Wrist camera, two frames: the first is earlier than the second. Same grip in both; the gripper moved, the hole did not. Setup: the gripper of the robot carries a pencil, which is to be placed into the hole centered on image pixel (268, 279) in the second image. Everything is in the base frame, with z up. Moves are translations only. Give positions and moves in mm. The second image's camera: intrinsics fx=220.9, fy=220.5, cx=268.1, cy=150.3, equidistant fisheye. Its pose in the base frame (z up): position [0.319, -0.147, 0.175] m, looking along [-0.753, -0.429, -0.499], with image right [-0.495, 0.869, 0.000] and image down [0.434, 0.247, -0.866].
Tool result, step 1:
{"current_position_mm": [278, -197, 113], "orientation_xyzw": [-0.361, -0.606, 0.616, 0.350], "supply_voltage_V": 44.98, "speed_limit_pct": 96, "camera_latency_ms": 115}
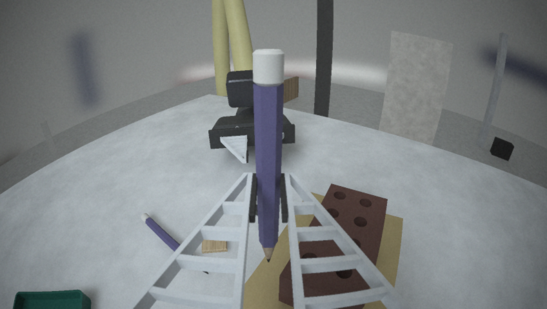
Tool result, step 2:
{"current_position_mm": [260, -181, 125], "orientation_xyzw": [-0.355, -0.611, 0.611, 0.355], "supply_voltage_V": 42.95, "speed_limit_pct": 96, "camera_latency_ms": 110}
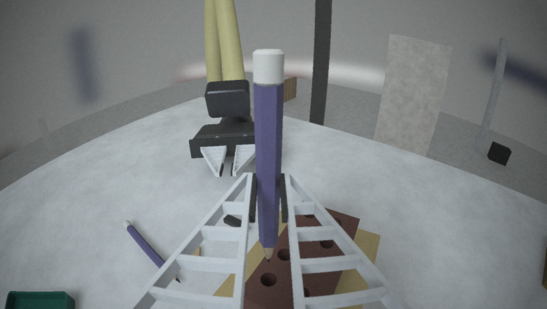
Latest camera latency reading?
110 ms

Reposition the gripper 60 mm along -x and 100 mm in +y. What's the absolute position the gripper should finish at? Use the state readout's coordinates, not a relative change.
[200, -81, 125]

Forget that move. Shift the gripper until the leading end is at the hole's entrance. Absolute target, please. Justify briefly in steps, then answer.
Now at [260, -181, 125]
Move by [0, 0, -22]
x: 260 + 0 = 260
y: -181 + 0 = -181
z: 125 - 22 = 103
Answer: [260, -181, 103]

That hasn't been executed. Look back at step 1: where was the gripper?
[278, -197, 113]
